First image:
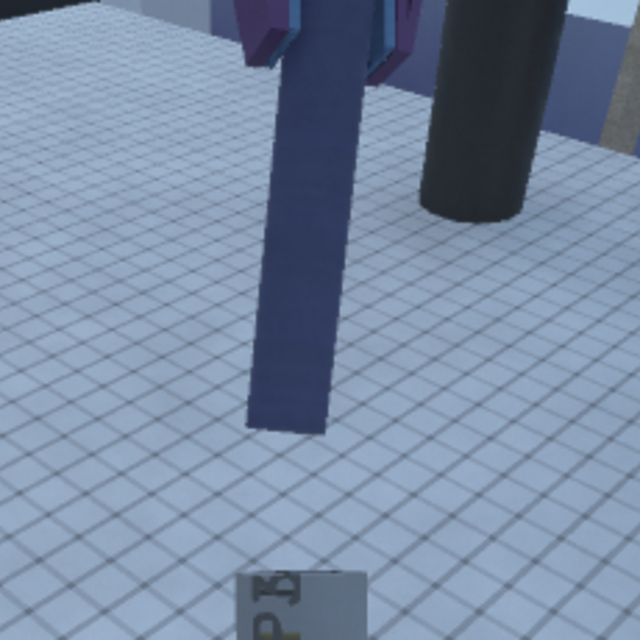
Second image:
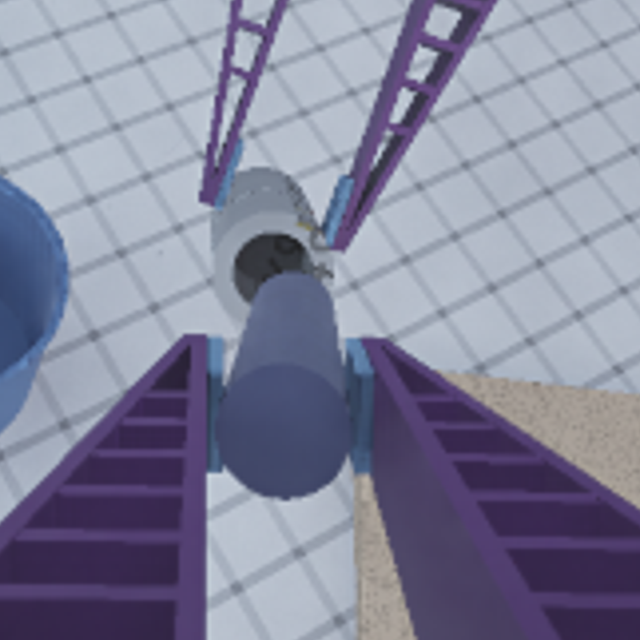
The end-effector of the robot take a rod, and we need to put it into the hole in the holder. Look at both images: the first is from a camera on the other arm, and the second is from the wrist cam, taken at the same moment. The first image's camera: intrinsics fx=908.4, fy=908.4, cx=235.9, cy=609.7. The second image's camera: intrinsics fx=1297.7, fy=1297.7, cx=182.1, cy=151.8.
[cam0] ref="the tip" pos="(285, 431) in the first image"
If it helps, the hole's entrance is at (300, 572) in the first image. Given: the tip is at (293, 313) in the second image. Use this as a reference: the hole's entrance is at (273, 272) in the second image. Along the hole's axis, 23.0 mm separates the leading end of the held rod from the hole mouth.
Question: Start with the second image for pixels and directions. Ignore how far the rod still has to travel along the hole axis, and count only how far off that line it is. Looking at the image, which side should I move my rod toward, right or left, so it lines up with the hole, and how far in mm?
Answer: Left, 2.0 mm

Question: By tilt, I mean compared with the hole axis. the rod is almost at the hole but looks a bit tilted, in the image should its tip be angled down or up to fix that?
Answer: its tip should be angled up.

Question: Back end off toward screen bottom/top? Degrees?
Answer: Toward screen top, 6°

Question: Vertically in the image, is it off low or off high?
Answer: Low

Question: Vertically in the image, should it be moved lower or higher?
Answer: Higher
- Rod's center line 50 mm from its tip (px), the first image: (320, 103)
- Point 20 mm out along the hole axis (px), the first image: (300, 449)
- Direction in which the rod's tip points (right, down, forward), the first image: [-0.10, 0.98, 0.16]
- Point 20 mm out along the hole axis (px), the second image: (279, 299)
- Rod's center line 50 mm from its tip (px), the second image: (288, 372)
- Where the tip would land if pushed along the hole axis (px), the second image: (284, 280)
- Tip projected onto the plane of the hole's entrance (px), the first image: (286, 572)

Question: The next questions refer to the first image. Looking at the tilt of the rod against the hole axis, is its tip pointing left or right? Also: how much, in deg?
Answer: Left, 7 degrees

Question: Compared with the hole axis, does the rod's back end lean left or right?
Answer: Right
